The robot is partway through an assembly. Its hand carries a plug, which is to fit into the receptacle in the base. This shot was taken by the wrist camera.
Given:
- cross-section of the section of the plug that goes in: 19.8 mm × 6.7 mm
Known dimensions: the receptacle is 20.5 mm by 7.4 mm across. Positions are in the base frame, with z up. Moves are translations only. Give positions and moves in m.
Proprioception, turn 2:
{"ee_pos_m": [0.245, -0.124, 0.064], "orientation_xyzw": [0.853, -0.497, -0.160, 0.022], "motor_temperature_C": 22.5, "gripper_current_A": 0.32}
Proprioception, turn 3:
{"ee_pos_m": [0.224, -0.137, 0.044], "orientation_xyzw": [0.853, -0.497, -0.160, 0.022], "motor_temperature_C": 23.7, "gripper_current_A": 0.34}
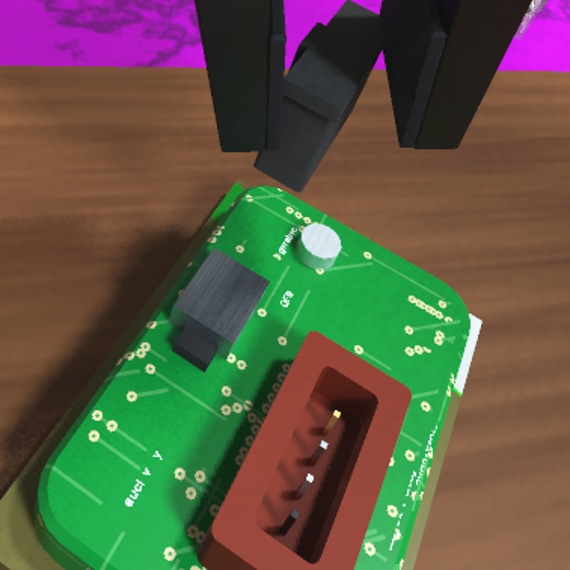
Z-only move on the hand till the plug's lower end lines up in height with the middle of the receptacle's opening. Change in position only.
[0.000, 0.000, -0.016]
